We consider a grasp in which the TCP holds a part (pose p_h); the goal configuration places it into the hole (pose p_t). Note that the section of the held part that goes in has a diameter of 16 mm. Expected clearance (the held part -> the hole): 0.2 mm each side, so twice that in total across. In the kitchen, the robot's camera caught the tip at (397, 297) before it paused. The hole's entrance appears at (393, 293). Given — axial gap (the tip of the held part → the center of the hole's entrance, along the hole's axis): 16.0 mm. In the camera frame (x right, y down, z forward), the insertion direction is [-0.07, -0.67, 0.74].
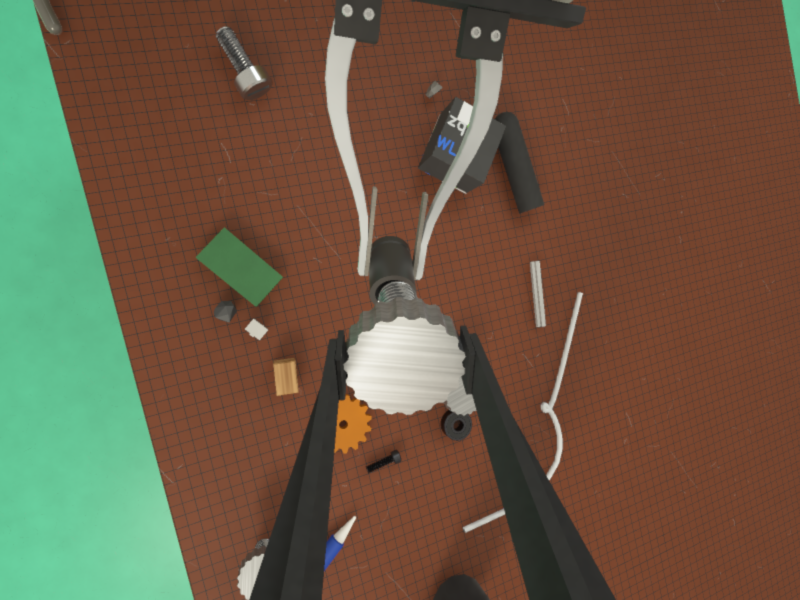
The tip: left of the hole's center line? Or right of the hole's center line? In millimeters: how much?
Right, 2 mm
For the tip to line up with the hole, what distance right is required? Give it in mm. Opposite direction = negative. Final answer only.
-2
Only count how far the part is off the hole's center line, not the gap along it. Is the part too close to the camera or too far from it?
Too close
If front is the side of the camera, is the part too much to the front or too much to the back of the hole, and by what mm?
Too much to the front, 12 mm.
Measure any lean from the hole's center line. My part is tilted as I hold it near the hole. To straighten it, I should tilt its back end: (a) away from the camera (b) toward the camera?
a
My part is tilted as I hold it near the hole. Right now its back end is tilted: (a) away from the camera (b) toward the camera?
b
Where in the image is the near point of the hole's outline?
(391, 280)
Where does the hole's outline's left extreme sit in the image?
(375, 295)
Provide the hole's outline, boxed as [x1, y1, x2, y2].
[375, 279, 411, 307]
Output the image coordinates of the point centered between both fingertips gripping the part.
(402, 347)
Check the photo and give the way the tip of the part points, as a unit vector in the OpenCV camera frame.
[-0.06, -0.48, 0.87]
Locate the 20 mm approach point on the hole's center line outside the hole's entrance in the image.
(396, 325)
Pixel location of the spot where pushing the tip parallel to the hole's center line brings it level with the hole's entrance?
(394, 273)
